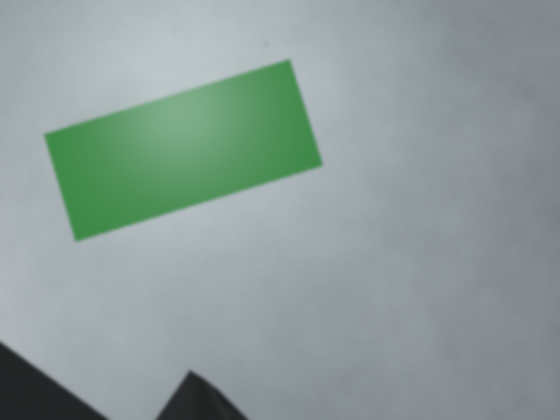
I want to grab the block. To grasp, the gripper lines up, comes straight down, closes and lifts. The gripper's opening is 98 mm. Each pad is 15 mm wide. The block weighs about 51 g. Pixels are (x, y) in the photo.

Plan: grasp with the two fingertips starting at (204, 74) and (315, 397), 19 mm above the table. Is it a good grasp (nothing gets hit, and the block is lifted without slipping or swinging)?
Yes
